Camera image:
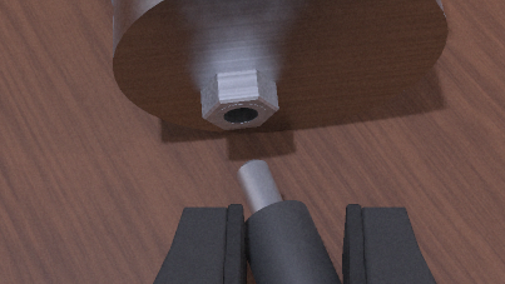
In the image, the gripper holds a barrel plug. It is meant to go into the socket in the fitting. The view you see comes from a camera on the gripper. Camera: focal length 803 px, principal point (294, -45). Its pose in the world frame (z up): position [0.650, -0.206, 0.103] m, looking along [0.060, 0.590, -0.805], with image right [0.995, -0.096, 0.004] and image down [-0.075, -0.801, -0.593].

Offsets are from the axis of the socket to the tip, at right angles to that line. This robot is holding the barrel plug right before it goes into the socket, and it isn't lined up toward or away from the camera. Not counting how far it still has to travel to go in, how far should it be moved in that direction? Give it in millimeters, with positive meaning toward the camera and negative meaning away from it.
+5 mm

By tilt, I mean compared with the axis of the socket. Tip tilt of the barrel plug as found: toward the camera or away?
As found, the tip is tilted 12° away from the camera.

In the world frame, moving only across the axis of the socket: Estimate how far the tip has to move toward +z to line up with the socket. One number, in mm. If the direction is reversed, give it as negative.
5

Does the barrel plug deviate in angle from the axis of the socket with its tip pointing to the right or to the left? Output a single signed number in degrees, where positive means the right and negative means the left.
-14

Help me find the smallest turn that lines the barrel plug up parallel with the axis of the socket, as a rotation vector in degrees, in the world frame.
[11, 0, -15]

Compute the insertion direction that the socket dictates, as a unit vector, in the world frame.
[-0.03, 1.00, 0.00]

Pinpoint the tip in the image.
(250, 167)

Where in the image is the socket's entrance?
(240, 115)

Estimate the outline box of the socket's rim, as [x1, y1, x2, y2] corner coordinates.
[223, 107, 258, 123]

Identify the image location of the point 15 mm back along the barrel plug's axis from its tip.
(282, 245)

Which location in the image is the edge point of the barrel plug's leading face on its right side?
(261, 163)

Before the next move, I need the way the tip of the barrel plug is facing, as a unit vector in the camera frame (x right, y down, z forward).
[-0.37, -0.62, 0.69]

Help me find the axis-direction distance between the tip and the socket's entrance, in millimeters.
7

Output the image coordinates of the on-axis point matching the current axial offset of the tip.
(244, 156)

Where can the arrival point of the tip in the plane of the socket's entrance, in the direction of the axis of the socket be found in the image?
(246, 126)

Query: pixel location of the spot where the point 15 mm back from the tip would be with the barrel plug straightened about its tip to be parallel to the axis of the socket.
(259, 259)
